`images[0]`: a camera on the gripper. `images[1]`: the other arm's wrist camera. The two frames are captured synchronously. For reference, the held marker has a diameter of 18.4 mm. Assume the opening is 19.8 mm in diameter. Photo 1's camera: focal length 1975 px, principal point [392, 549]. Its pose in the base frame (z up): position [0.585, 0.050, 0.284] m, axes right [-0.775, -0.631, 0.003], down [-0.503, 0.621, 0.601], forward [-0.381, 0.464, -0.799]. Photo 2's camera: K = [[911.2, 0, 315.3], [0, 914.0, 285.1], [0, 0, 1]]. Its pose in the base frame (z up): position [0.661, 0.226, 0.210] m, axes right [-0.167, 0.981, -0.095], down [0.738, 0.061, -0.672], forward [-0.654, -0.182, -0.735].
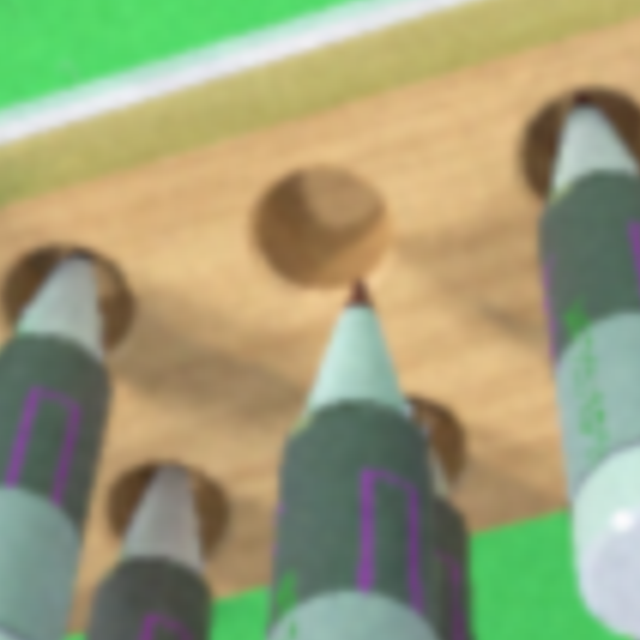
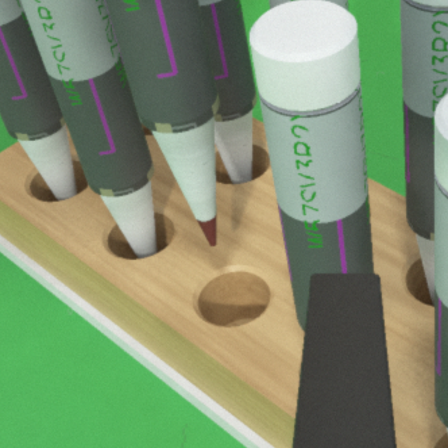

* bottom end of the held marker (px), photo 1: [360, 284]
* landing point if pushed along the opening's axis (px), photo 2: [223, 283]
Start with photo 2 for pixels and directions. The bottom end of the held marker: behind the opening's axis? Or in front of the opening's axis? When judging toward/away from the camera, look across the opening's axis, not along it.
behind
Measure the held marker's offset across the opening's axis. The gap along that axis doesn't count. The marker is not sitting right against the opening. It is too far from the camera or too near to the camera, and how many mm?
Too far from the camera, by 5.1 mm.
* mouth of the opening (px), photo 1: [323, 235]
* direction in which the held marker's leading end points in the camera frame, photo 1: [0.00, -0.60, 0.80]
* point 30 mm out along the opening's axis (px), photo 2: [213, 213]
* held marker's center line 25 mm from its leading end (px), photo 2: [194, 170]
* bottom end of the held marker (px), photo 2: [213, 244]
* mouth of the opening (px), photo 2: [233, 295]
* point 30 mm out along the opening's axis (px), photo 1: [317, 343]
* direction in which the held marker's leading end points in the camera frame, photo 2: [0.09, 0.67, 0.73]
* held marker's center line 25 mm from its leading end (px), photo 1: [358, 381]
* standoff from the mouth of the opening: 15.2 mm
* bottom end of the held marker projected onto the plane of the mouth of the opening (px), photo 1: [361, 232]
